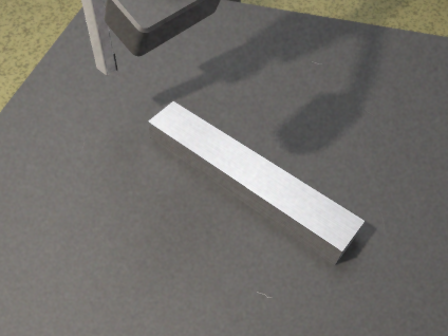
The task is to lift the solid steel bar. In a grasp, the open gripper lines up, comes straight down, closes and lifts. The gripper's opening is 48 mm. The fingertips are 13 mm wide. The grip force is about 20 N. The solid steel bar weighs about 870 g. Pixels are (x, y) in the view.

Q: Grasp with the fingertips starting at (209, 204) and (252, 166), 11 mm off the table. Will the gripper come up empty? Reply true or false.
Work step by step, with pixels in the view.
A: Way in: a finger hits the solid steel bar at (246, 154).
Answer: true
